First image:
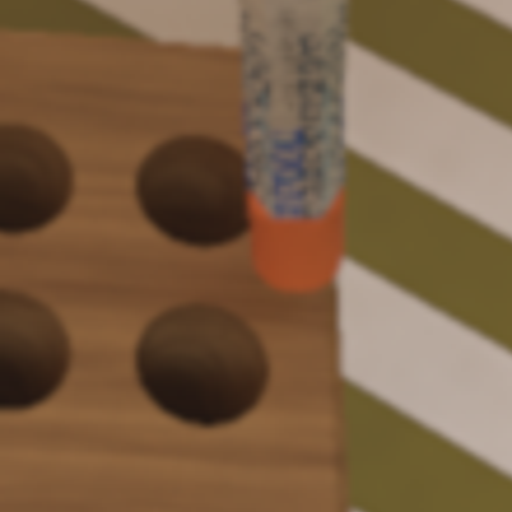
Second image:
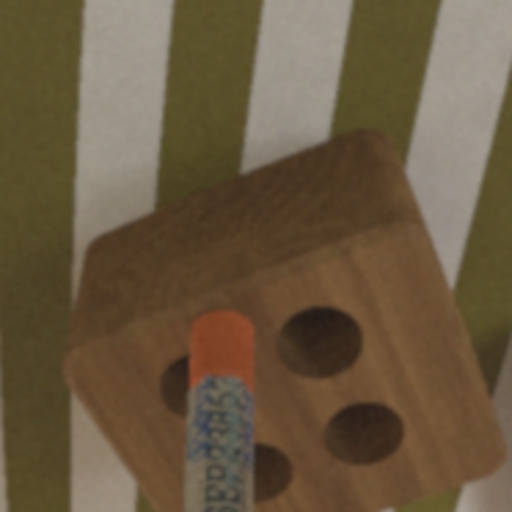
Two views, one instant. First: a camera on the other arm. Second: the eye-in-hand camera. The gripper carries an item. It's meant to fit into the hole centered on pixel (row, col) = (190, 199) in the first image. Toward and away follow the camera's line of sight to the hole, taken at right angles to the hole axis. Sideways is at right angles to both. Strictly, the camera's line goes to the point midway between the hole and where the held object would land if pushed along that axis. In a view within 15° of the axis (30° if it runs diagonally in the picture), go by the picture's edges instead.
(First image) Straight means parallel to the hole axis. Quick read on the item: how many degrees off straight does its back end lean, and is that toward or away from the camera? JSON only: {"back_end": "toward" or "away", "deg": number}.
{"back_end": "away", "deg": 3}
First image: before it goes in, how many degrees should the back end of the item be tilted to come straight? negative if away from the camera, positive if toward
+3°
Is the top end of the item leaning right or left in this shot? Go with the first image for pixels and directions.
Left.
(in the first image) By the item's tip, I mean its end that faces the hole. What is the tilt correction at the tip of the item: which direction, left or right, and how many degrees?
Left, 15°
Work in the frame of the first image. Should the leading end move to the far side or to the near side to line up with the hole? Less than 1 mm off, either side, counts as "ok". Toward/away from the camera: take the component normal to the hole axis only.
far side
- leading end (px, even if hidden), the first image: [297, 261]
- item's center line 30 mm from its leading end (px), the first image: [293, 57]
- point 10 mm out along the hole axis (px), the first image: [218, 139]
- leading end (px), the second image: [222, 326]
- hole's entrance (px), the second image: [202, 388]
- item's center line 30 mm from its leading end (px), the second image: [218, 509]
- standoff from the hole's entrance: 1.0 mm
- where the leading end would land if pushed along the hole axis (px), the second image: [222, 322]
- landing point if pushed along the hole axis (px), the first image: [295, 265]
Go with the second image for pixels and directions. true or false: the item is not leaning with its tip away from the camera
true
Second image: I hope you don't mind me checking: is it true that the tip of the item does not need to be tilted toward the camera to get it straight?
Yes
